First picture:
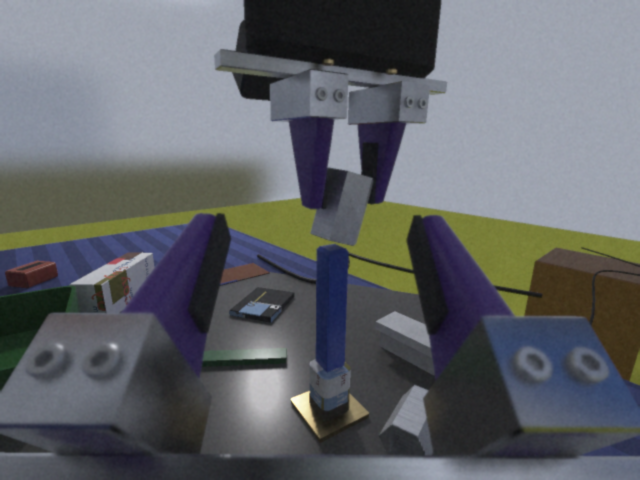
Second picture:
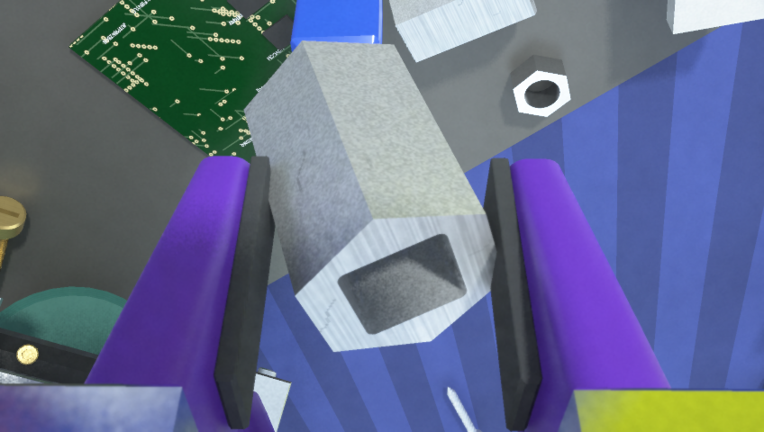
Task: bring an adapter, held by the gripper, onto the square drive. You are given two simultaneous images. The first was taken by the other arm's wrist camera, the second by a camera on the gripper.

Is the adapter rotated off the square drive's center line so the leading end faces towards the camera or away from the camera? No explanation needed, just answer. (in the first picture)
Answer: Towards
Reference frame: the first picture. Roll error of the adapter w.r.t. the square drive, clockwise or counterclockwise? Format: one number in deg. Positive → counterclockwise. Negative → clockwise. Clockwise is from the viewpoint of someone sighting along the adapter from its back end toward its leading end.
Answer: 15
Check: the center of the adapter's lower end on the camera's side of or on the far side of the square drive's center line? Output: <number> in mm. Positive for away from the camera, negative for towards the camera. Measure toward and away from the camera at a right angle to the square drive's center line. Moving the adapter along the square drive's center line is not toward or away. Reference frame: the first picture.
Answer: -1.6
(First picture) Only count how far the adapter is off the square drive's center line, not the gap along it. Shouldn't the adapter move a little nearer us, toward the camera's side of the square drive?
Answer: No
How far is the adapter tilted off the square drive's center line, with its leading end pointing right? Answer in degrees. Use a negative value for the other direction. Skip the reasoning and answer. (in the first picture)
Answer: -14
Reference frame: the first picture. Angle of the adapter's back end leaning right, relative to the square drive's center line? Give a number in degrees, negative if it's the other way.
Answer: 14
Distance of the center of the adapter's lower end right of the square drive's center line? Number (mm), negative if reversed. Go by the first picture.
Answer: 0.5
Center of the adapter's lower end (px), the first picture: (333, 239)
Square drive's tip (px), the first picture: (332, 247)
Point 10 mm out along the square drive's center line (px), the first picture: (332, 228)
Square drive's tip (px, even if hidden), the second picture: (337, 79)
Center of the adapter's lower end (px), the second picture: (333, 109)
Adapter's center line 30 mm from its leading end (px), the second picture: (395, 261)
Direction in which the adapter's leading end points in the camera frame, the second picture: [-0.29, -0.69, 0.66]
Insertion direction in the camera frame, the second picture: [0.00, -0.73, 0.68]
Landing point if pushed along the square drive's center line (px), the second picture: (334, 88)
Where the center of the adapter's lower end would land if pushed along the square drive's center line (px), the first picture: (333, 248)
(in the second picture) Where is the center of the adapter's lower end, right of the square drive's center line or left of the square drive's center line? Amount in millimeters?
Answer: Left, 0.2 mm
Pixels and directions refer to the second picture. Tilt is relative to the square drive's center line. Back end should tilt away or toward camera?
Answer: away
